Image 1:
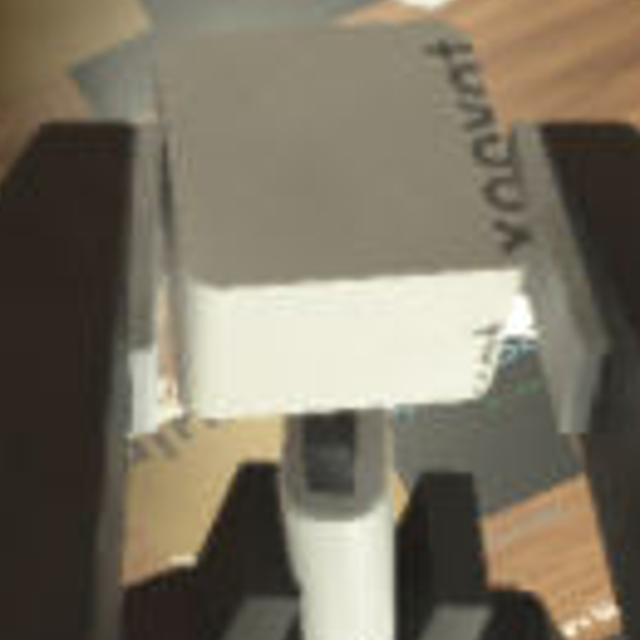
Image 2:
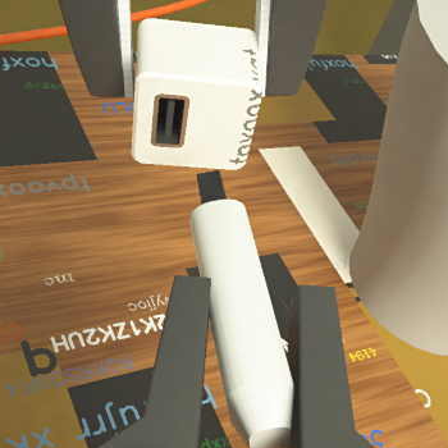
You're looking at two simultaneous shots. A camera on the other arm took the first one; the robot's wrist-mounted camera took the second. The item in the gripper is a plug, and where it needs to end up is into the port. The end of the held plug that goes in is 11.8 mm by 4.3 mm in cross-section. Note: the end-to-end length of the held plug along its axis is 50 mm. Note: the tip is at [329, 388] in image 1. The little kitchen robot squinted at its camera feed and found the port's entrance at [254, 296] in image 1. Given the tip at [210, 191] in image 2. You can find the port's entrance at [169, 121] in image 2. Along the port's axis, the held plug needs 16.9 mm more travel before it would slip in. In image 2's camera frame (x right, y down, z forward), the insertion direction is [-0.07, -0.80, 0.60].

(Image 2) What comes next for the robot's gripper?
Tilt the plug's back end 8° left, pivoting on its tip. Twist it 13° clockwise, as seen from its back end. Move the plug 7.8 mm left and 2.2 mm toward the camera. Then guide it straight in.

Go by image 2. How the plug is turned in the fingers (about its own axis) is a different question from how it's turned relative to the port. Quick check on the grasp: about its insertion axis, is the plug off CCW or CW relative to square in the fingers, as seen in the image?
CCW

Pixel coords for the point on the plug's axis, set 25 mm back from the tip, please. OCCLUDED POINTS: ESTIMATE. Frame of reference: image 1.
[342, 520]

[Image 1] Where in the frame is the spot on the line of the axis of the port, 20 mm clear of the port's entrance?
[243, 425]

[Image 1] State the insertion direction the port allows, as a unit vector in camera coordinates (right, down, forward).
[0.02, -0.64, -0.76]

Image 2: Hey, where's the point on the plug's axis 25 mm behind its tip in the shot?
[236, 300]

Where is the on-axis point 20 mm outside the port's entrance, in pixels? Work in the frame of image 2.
[169, 197]

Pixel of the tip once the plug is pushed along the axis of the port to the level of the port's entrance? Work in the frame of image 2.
[208, 129]

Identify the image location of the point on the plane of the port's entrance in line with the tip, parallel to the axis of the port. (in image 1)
[348, 277]
